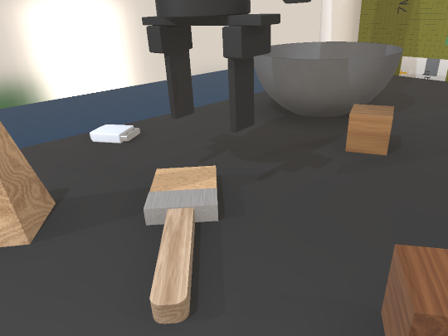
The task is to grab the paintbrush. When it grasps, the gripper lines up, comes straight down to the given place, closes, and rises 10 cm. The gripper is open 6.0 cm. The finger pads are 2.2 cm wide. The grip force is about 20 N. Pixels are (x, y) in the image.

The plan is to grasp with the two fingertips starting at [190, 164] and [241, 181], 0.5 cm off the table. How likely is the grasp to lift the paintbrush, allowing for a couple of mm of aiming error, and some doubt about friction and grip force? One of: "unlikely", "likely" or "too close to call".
unlikely
